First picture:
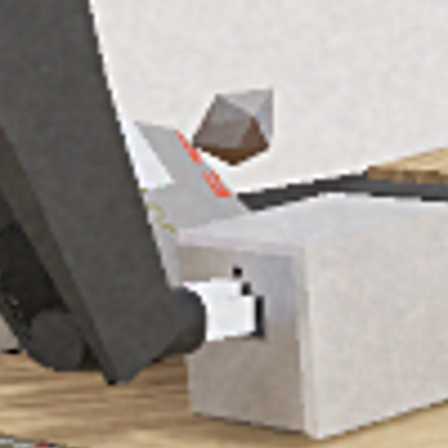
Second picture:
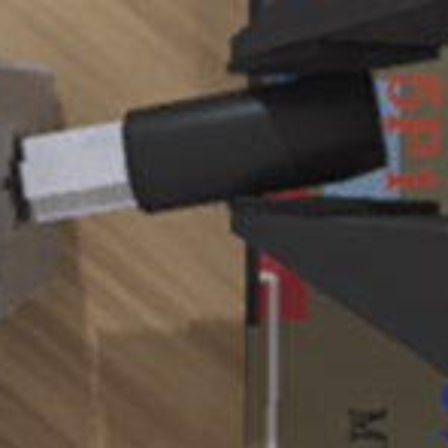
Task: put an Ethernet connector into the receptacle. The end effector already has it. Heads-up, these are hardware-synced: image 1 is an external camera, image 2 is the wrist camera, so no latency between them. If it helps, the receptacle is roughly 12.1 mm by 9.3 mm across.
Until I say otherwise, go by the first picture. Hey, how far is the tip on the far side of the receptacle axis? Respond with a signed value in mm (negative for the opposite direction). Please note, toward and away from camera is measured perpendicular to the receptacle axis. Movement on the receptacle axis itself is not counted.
-0.5
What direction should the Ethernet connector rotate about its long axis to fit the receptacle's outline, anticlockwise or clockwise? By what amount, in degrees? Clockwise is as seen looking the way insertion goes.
anticlockwise, 3°
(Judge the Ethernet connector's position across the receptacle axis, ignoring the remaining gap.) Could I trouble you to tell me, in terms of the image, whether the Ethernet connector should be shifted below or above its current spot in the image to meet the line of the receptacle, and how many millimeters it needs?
Below, 1.6 mm
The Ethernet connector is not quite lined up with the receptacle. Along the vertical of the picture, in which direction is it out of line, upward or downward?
Upward
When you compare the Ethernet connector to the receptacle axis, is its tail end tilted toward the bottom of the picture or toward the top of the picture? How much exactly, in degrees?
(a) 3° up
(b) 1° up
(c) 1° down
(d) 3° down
a
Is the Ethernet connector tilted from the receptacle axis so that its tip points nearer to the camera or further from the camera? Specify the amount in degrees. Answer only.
further, 11°
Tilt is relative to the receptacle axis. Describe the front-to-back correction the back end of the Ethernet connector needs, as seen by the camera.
Leaning away from the camera
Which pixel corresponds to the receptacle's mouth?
[241, 316]
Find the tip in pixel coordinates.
[230, 310]
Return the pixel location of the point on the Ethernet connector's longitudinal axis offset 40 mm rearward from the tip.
[90, 335]
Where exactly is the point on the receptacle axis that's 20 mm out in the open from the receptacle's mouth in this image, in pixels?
[161, 338]
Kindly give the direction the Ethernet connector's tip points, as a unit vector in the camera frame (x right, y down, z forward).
[0.68, -0.26, 0.68]
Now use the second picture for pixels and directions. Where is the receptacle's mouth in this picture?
[21, 179]
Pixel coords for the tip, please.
[36, 180]
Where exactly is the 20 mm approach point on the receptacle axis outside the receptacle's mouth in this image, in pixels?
[159, 179]
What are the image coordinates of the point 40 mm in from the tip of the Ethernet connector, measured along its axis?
[312, 131]
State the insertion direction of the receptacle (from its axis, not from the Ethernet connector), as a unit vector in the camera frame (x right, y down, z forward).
[-1.00, 0.00, 0.08]
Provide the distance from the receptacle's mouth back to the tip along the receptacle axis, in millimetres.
2.7 mm
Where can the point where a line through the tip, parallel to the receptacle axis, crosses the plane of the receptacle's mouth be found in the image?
[18, 180]
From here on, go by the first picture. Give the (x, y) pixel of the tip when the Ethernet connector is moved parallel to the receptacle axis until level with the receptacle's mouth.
[240, 307]
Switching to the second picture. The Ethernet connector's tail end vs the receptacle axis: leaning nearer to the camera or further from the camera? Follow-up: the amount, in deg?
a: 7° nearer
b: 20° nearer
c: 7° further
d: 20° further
a
